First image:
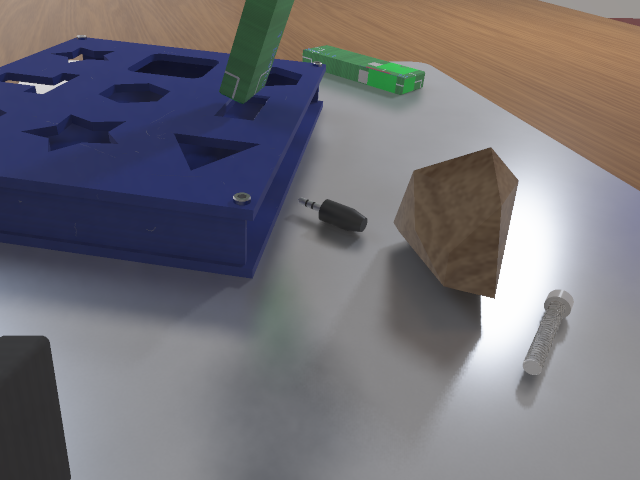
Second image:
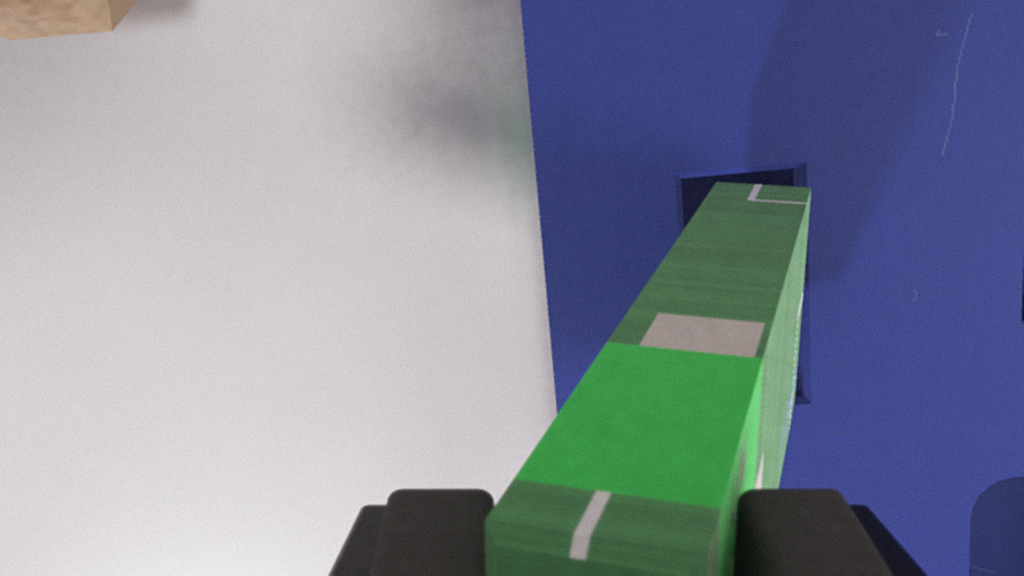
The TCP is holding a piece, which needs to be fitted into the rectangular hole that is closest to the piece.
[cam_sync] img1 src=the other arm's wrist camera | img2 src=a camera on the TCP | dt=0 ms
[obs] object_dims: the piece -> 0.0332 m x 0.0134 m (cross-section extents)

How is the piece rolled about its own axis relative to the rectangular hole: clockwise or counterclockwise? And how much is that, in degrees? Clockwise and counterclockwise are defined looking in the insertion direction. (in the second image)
Clockwise, 5.4 deg

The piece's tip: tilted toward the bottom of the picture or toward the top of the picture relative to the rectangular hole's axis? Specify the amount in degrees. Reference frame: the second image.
Up, 0.9 deg

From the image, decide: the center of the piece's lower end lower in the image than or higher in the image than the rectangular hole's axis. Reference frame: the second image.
Higher

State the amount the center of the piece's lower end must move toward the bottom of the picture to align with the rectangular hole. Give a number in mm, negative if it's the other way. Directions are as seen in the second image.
2.5

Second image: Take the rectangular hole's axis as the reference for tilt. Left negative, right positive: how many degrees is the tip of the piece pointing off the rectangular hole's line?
17.5°

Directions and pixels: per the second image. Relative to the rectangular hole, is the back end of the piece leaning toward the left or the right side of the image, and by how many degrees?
Toward the left side, 17.5 degrees

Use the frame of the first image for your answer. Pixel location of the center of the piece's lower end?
(242, 90)

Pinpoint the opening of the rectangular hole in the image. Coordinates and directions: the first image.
(243, 105)

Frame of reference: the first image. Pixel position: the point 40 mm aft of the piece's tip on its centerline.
(267, 13)

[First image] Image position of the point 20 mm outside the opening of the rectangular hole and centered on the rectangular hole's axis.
(243, 67)

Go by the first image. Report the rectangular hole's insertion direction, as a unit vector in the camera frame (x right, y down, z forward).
[-0.08, 0.84, 0.54]

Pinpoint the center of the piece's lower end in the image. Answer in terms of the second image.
(756, 292)

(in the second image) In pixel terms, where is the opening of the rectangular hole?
(745, 292)

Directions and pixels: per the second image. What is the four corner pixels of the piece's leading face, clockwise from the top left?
(723, 187), (803, 192), (788, 393), (713, 385)

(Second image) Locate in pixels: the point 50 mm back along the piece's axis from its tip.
(710, 424)

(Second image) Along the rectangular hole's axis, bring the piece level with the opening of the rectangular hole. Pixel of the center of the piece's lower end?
(745, 276)

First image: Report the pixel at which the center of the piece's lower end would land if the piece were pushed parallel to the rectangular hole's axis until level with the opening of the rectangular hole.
(242, 107)
